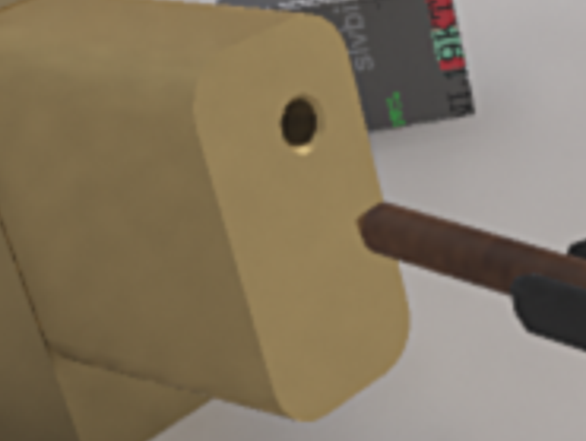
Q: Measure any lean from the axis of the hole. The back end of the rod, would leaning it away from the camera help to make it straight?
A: Yes

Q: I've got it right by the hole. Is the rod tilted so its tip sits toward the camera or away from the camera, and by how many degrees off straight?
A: Tip away from the camera, 4°

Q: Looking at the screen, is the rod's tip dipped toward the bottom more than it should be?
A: No

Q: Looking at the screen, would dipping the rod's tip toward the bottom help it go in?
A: Yes

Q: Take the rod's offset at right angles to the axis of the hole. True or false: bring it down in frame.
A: False

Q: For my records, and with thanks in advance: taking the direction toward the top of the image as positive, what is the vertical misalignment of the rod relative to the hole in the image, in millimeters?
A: -9.0 mm

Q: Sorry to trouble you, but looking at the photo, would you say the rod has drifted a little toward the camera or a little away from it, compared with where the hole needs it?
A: toward

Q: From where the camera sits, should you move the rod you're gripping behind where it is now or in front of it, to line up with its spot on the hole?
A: Behind

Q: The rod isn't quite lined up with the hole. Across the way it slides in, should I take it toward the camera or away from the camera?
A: away
